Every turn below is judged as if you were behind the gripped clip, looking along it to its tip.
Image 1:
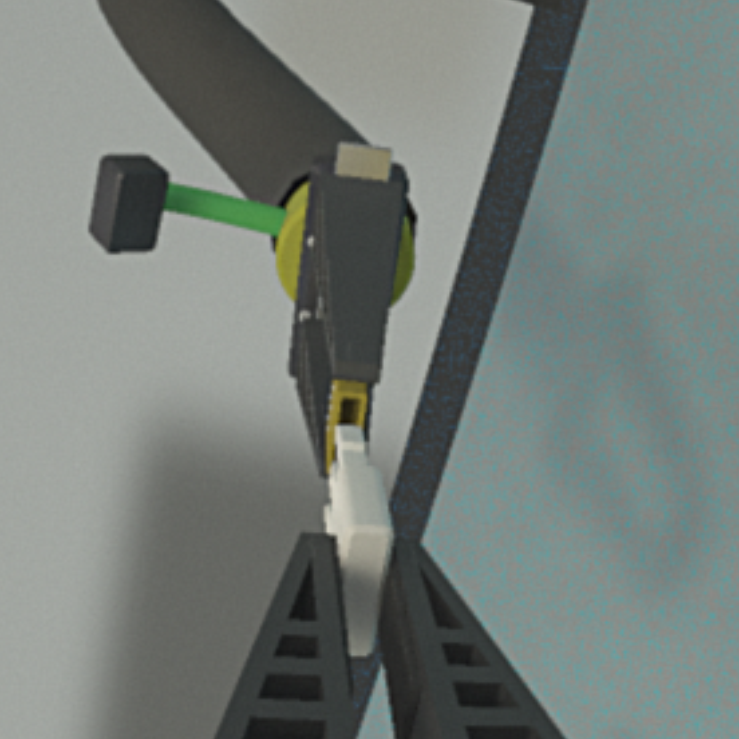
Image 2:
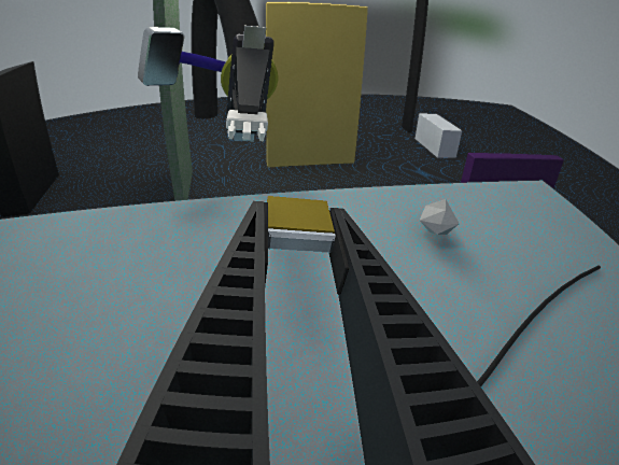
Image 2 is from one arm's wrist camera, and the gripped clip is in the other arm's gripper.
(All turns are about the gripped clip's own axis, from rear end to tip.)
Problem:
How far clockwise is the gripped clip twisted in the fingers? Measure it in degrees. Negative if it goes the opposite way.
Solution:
0
